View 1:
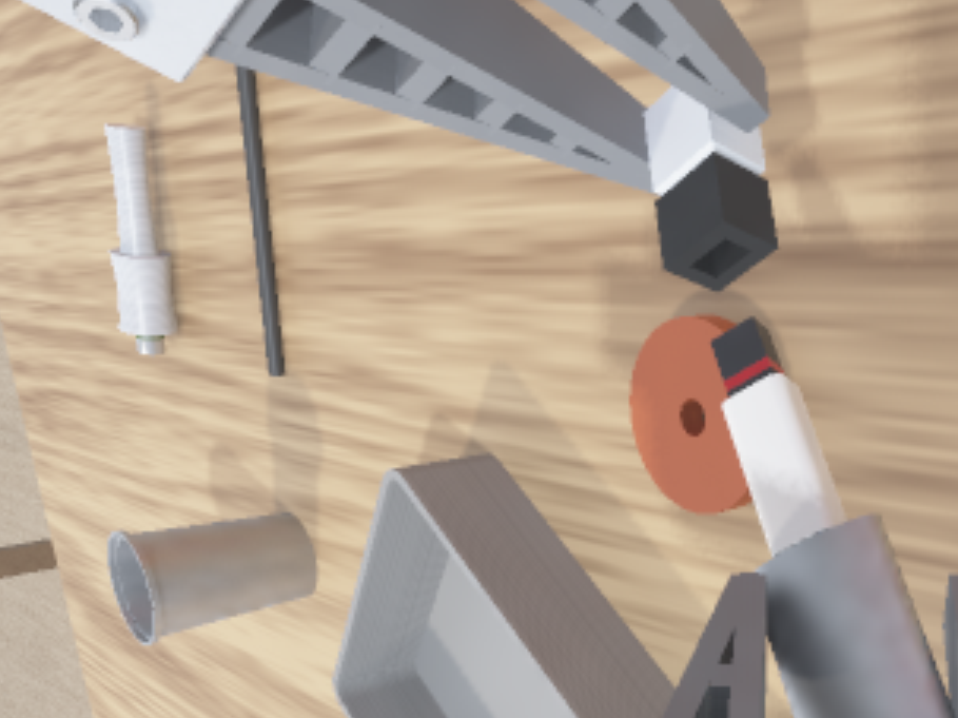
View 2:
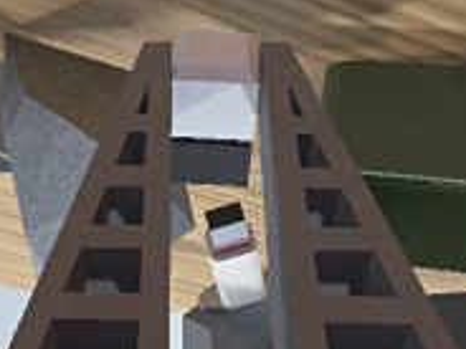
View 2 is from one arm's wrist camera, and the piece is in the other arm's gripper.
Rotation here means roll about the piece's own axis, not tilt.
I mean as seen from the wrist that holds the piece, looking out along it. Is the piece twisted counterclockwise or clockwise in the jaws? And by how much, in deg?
27 deg counterclockwise
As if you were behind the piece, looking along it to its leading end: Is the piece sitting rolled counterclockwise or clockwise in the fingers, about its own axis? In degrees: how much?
27 deg counterclockwise
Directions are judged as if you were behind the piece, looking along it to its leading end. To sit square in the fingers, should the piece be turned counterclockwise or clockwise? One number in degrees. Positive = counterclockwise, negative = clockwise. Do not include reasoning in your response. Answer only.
-27
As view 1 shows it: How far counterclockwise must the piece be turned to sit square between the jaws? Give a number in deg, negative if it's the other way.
-27
